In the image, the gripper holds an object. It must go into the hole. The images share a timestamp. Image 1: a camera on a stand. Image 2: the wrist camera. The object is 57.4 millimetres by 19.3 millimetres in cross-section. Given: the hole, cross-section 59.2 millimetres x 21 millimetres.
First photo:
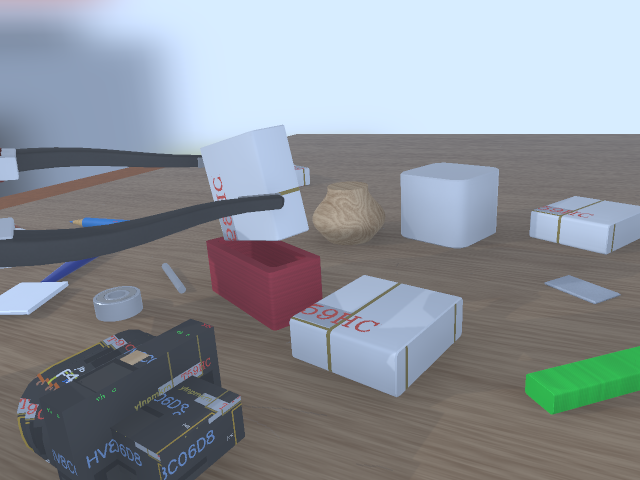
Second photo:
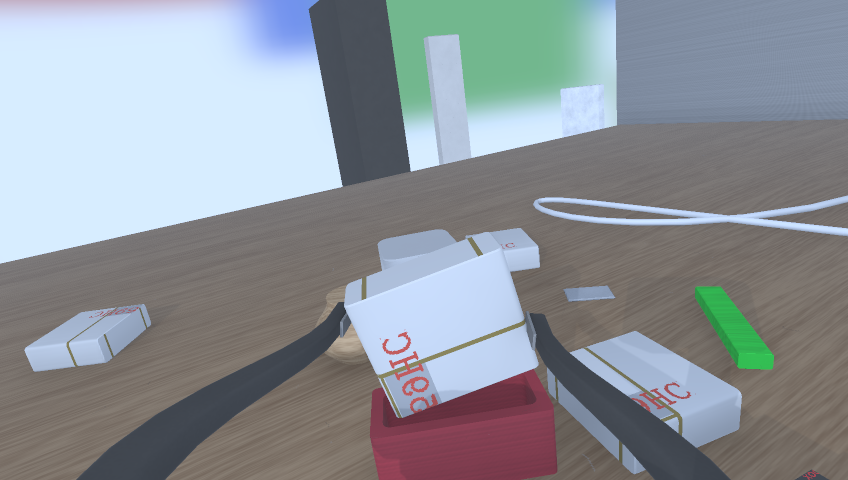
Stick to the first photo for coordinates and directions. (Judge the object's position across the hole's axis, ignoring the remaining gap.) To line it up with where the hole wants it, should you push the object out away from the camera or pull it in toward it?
Push out
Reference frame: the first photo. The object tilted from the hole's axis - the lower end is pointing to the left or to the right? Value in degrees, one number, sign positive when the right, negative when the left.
9
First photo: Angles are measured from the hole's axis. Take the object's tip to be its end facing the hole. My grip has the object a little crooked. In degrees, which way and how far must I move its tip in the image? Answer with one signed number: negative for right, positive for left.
9°
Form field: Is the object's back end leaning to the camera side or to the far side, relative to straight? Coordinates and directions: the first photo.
The back end leans 9° to the far side.
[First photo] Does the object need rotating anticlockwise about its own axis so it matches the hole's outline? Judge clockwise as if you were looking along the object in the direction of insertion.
no
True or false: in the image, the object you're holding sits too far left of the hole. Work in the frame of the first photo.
False
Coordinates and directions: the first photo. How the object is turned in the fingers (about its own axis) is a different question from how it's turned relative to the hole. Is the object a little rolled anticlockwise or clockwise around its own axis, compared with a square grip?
anticlockwise
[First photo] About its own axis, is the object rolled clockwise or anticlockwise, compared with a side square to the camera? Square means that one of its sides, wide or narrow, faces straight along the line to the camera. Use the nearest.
anticlockwise
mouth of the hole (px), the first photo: x=259, y=248
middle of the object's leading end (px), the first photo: x=264, y=235
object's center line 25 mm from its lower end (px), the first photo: x=252, y=188
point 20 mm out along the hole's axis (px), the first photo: x=255, y=211
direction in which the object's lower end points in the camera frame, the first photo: [0.23, 0.96, 0.16]
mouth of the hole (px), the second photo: x=457, y=398
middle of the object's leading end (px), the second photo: x=463, y=378
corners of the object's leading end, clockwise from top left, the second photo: x=395, y=388, x=523, y=340, x=539, y=366, x=398, y=419
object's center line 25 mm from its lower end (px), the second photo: x=443, y=326
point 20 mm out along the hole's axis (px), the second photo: x=451, y=354
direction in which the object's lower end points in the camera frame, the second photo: [0.33, 0.88, 0.35]
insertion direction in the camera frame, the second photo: [0.14, 0.95, 0.30]
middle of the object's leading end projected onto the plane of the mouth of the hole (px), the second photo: x=465, y=394
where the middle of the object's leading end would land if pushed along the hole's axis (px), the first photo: x=265, y=249
